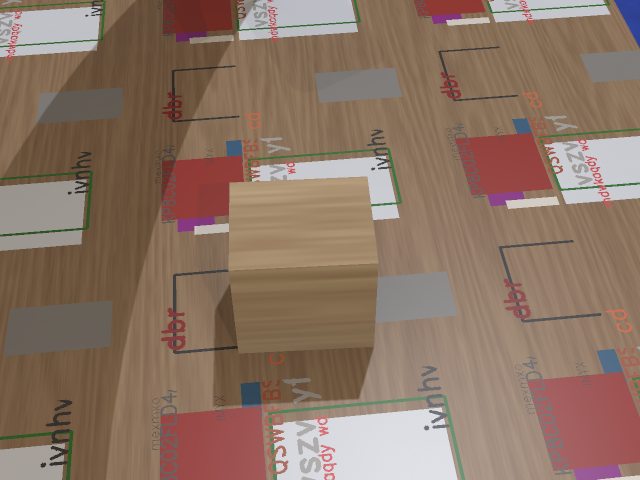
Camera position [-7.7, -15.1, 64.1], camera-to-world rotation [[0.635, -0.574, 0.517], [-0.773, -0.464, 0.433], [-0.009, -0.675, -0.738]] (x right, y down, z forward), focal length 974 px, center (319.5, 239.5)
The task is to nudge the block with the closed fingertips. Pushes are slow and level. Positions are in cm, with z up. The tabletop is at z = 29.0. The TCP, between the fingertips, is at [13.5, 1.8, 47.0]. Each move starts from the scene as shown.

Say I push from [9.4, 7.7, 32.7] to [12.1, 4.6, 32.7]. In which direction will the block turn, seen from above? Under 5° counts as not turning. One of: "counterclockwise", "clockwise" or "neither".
neither

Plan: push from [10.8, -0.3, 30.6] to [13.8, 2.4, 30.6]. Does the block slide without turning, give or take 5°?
No

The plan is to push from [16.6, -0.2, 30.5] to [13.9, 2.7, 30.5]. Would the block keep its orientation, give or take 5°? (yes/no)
yes

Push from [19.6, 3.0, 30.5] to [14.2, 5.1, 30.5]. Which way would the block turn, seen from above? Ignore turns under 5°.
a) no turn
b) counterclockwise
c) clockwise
b

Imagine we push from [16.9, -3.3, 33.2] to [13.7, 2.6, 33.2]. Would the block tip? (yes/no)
no
